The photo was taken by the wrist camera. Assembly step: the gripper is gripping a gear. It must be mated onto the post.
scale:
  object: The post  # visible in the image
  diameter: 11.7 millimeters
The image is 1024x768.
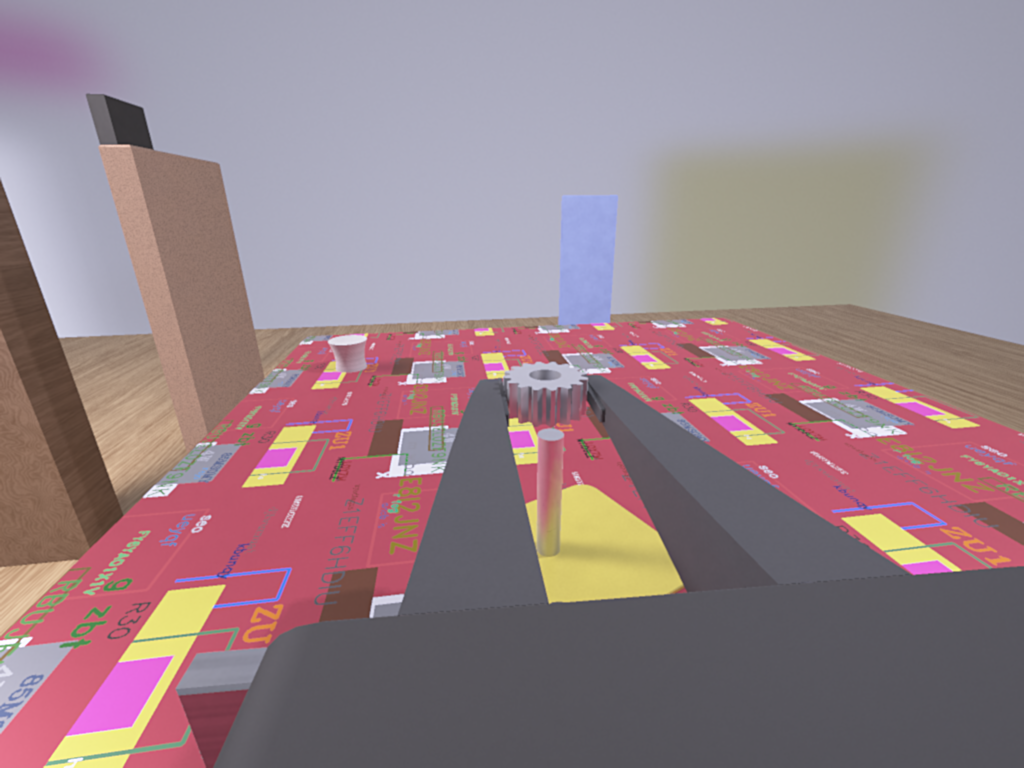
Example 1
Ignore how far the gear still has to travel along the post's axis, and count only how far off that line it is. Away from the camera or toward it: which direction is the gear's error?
Toward the camera.
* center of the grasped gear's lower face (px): (544, 409)
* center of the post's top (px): (550, 434)
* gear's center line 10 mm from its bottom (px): (545, 385)
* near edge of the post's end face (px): (550, 440)
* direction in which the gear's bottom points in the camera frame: [0.01, 0.93, 0.35]
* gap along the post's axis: 23.2 mm
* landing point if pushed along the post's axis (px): (543, 462)
